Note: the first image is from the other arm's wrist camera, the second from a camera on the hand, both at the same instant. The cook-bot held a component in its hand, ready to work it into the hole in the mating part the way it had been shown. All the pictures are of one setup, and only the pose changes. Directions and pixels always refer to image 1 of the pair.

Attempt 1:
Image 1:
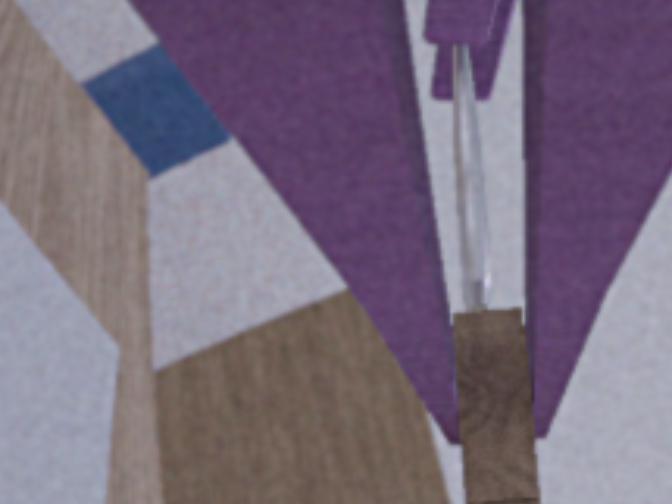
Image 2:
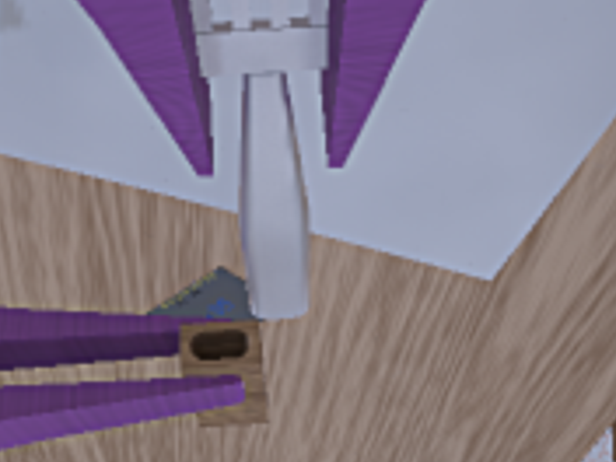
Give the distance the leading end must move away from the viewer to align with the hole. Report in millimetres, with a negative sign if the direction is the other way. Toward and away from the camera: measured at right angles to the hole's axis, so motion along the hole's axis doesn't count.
-15.2
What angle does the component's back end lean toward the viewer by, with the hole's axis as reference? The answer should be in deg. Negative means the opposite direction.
0
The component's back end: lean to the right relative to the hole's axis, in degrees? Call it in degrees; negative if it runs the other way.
0
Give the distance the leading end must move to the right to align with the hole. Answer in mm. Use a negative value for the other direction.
1.7

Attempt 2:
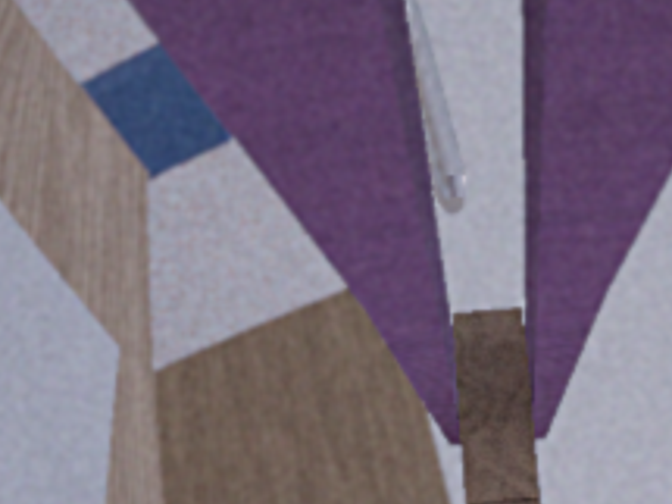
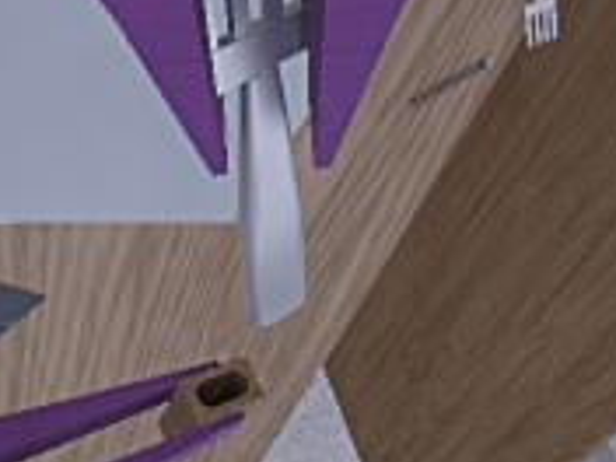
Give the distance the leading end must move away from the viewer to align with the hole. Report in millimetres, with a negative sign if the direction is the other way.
-8.7
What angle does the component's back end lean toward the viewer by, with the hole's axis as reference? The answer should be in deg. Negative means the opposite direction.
12
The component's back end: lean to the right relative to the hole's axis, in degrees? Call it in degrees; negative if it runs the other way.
-9
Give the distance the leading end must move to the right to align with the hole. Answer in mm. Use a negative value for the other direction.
5.0

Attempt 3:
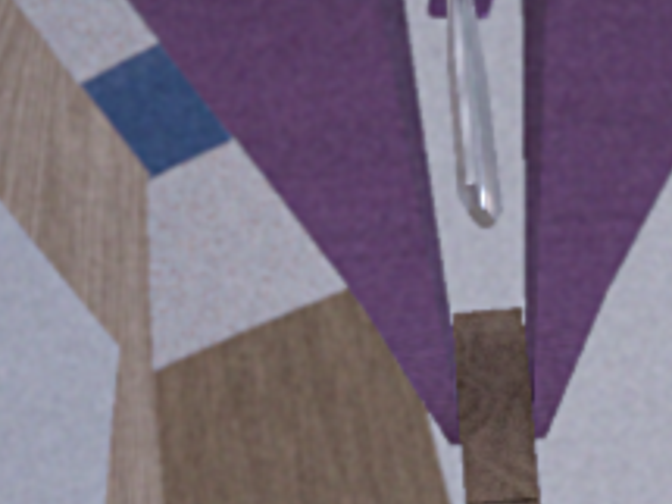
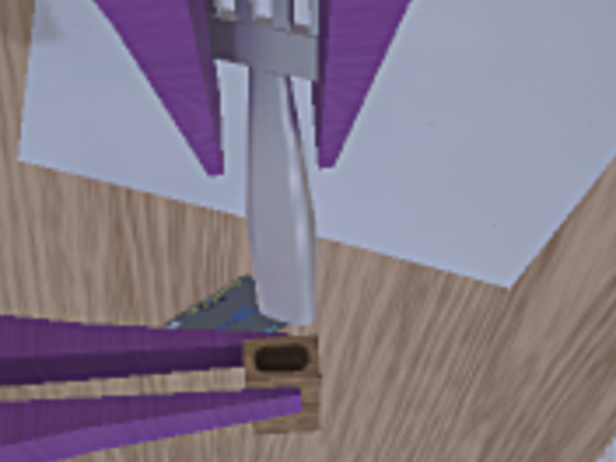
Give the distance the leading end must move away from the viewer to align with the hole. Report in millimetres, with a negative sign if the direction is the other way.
-2.2
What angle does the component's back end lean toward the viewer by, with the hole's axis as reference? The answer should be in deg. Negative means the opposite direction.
1
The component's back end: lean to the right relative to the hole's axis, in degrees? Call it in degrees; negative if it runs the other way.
-1
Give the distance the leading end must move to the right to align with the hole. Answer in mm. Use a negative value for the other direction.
-0.3
